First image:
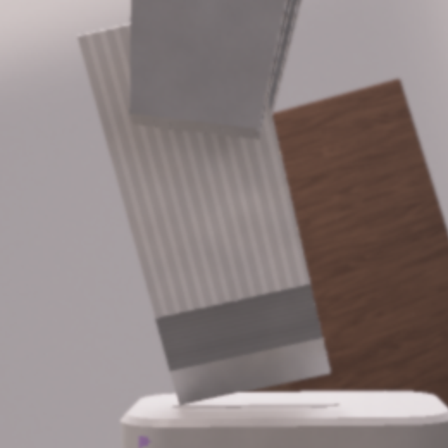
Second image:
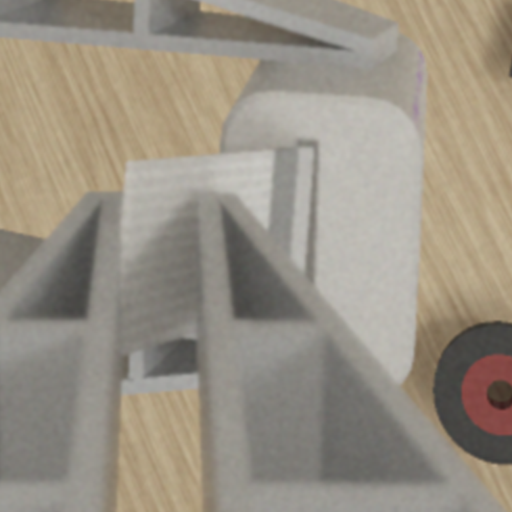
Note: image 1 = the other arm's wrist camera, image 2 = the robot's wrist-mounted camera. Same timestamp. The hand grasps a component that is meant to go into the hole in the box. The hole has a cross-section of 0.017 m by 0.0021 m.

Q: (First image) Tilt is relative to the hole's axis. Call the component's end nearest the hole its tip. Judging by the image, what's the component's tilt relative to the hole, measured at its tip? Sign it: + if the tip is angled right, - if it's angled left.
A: 12.3°
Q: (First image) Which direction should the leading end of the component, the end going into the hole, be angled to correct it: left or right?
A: left
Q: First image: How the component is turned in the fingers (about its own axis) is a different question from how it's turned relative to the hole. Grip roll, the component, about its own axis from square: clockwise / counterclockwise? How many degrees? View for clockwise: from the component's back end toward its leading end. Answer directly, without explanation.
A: 5.4 degrees clockwise
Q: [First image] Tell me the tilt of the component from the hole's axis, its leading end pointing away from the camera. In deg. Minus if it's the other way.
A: 17.7
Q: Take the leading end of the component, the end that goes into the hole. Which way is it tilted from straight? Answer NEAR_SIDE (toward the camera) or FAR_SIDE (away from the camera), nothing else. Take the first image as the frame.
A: FAR_SIDE
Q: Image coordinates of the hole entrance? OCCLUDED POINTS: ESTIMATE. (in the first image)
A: (256, 406)
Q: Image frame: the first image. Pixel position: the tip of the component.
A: (254, 387)
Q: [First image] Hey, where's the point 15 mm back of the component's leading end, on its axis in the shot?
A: (220, 253)
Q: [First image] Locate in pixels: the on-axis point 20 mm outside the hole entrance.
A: (253, 213)
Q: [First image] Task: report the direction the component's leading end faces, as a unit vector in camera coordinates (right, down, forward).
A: [0.22, 0.92, 0.34]
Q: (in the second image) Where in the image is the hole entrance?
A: (305, 217)
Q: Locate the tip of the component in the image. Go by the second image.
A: (303, 222)
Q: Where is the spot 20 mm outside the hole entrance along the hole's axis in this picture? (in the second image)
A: (284, 285)
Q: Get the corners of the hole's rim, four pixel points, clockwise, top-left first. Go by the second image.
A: (298, 140), (317, 141), (312, 294), (293, 292)
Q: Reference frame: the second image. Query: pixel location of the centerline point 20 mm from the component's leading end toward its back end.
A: (220, 239)
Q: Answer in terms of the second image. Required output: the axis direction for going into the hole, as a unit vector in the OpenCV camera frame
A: [0.19, -0.11, 0.97]
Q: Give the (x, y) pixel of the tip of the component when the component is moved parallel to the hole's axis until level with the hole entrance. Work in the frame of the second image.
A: (304, 216)
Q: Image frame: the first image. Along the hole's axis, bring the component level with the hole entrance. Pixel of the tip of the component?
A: (254, 406)
